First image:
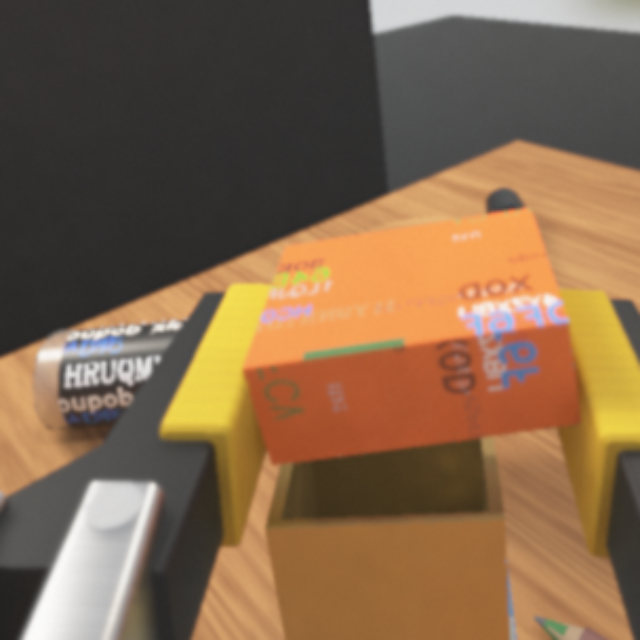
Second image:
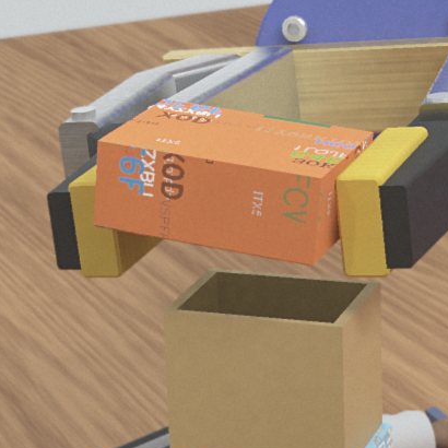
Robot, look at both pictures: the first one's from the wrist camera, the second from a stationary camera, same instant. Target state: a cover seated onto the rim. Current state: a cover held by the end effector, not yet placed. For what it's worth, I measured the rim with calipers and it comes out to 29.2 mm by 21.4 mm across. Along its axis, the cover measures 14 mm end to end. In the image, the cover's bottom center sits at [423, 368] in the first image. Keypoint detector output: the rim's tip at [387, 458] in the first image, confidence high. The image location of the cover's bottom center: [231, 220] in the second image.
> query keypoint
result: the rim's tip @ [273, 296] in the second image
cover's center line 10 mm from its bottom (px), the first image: [409, 304]
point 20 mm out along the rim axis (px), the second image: [269, 175]
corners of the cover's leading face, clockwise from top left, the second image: [93, 226], [159, 179], [365, 215], [313, 267]
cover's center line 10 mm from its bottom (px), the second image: [236, 160]

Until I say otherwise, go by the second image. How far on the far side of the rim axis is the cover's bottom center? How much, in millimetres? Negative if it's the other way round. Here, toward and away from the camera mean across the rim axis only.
+0.3

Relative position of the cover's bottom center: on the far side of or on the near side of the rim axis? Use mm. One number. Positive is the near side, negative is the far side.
-0.3
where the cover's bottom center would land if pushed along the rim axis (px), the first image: [430, 446]
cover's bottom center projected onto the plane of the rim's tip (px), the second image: [234, 297]

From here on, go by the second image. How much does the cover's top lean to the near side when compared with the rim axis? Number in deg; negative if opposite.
+1
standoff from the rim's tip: 12.8 mm

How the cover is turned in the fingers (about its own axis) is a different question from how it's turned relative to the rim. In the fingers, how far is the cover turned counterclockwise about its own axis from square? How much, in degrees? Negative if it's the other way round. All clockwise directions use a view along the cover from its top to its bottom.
0

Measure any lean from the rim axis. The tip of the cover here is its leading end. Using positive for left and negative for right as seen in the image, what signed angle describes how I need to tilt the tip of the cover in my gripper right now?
-6°

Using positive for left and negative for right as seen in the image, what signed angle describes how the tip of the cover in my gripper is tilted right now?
6°
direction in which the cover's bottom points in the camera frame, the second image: [-0.05, 0.93, 0.35]
